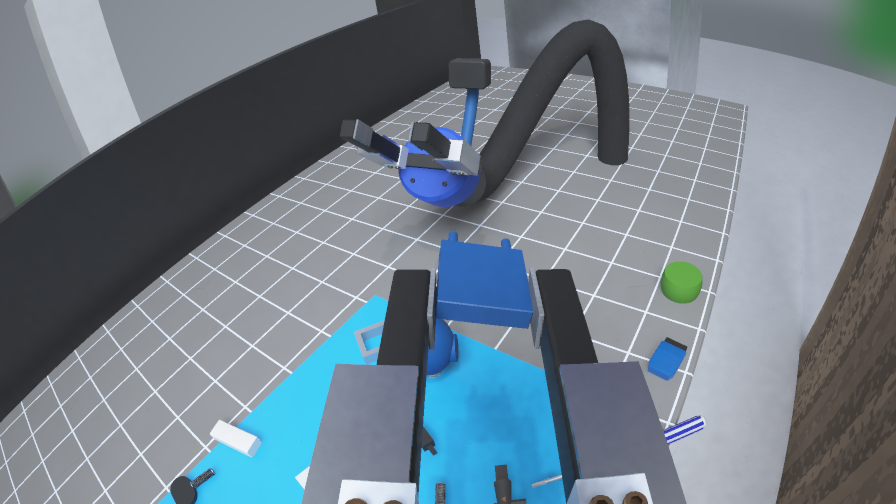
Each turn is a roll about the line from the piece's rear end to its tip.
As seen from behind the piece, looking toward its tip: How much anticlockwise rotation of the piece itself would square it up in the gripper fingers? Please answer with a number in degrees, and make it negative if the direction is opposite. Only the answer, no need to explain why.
9
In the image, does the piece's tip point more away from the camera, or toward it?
away
